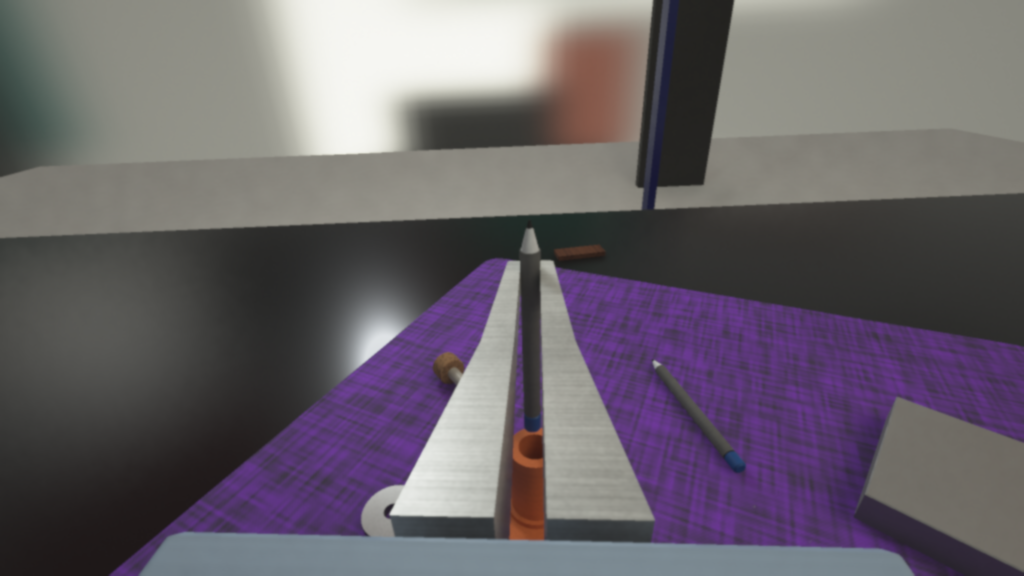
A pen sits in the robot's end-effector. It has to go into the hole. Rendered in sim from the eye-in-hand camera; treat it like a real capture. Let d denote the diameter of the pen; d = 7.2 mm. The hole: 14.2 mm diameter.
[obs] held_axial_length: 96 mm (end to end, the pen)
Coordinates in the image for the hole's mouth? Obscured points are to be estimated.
[534, 446]

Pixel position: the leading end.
[532, 428]

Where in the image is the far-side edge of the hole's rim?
[534, 434]

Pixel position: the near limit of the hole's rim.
[534, 459]

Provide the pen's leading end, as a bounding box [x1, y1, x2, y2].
[526, 423, 538, 432]

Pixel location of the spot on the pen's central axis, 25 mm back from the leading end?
[531, 383]

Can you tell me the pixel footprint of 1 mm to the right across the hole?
2.3

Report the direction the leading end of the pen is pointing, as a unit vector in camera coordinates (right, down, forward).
[0.03, 0.88, 0.48]

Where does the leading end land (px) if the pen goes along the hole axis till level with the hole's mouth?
[532, 438]

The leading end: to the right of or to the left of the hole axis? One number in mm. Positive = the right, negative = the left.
-1

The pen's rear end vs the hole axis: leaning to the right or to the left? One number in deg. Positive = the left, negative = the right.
-0.1

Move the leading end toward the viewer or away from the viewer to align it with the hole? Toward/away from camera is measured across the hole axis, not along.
toward
